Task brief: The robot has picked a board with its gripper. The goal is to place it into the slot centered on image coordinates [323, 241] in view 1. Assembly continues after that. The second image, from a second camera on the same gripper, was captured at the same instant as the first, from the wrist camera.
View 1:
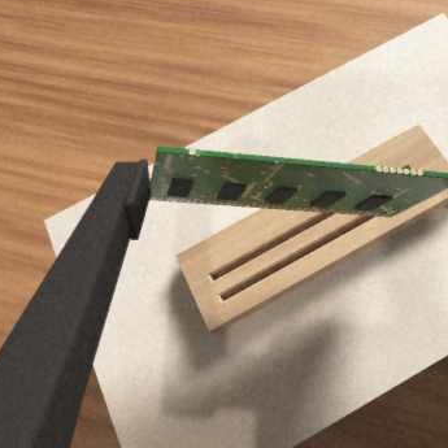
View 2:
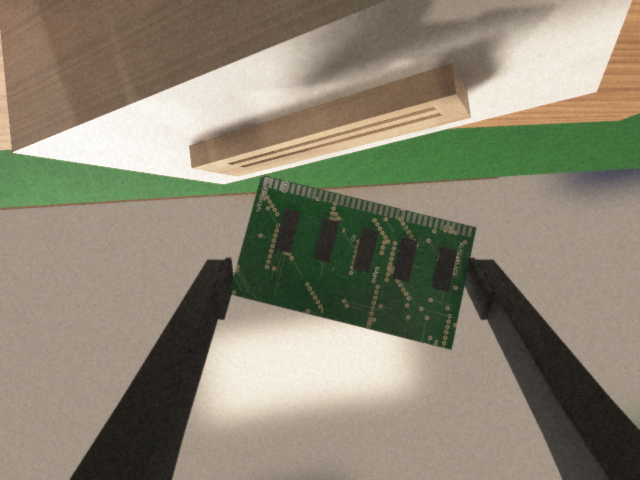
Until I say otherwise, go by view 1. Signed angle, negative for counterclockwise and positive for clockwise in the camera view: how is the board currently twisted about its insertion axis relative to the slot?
27.8°
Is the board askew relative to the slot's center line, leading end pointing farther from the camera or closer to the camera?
Farther
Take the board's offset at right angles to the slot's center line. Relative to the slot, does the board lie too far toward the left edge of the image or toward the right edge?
It lies too far toward the left edge.
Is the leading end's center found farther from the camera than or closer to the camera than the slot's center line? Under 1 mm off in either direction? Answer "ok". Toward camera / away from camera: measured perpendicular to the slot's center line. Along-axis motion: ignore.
Farther
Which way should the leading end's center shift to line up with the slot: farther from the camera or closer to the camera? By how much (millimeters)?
Closer, 7.8 mm
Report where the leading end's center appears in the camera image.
[274, 206]
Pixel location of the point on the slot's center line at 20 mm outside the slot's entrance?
[321, 224]
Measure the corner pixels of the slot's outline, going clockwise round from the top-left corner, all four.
[222, 293], [417, 186], [420, 191], [225, 299]
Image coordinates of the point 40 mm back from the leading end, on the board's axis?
[316, 168]
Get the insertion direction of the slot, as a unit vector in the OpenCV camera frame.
[0.13, 0.44, 0.89]
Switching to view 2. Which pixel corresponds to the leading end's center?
[368, 201]
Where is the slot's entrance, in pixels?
[320, 139]
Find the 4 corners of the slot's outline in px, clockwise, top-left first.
[231, 162], [429, 108], [430, 110], [234, 163]
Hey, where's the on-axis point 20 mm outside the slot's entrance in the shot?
[327, 196]
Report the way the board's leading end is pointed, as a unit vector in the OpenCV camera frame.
[0.24, -0.96, 0.13]
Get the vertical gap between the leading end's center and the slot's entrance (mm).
22.7 mm
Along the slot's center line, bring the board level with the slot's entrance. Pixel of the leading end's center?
[359, 138]
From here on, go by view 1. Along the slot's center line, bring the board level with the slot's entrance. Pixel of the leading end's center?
[281, 228]
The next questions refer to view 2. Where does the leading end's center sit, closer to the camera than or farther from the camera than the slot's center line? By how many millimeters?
Farther, 6.4 mm
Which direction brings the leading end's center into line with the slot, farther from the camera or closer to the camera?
Closer
